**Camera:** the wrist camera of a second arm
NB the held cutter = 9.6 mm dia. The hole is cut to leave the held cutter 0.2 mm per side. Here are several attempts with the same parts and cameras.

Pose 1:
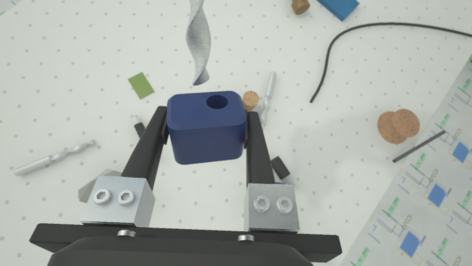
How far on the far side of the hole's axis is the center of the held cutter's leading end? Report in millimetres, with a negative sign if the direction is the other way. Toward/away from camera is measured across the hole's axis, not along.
4
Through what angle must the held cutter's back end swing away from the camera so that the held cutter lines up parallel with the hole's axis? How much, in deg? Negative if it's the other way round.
0

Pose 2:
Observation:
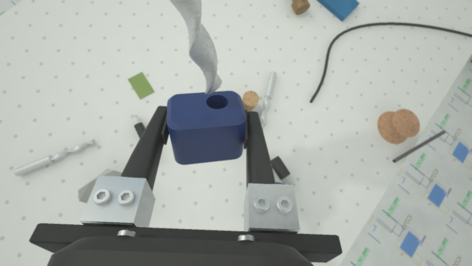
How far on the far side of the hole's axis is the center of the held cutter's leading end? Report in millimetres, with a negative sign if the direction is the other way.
-1
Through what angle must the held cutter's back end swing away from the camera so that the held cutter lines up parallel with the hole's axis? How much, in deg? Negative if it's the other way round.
16

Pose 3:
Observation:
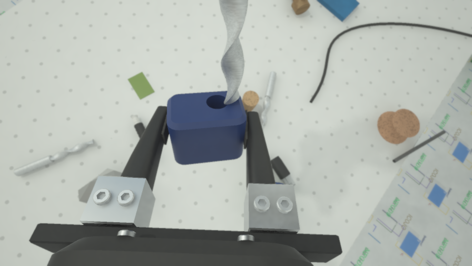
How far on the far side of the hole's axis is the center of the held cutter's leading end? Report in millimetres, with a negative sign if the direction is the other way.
1
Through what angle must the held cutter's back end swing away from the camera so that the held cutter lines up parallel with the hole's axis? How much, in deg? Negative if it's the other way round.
1

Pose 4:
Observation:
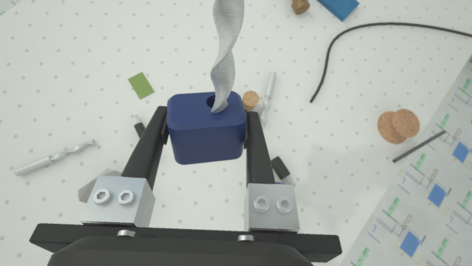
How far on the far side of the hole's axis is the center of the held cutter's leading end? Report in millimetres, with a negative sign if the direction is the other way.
-5
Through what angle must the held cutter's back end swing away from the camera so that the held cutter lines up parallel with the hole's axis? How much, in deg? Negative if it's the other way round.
6

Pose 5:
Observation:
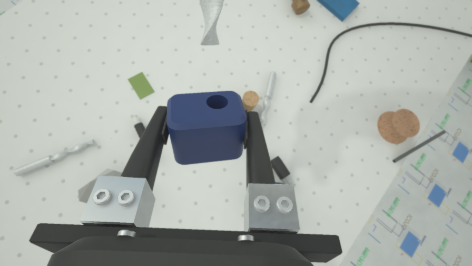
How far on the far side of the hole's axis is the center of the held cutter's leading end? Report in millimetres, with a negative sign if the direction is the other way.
4
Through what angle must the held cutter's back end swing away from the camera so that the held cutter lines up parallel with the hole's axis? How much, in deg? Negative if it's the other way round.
-19

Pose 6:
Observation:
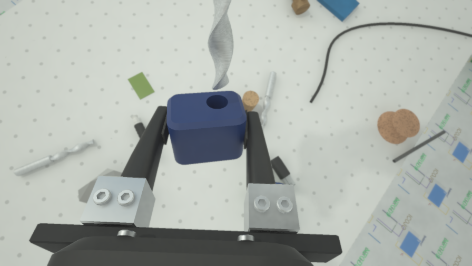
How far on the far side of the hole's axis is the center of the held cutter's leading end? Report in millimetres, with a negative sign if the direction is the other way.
0
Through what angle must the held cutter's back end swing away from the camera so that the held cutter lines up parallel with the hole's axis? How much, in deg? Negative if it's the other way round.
2

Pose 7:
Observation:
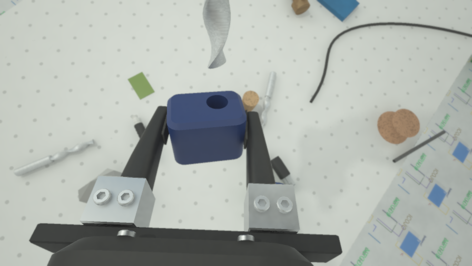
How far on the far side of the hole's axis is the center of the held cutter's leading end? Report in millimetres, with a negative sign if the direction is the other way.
0
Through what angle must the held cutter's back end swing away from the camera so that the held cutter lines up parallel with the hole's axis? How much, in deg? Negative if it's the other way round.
0

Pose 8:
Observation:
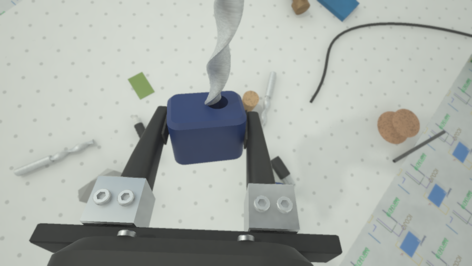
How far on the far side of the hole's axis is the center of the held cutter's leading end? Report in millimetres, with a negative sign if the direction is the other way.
0
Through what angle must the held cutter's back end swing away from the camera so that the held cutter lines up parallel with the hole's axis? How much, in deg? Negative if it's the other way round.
6
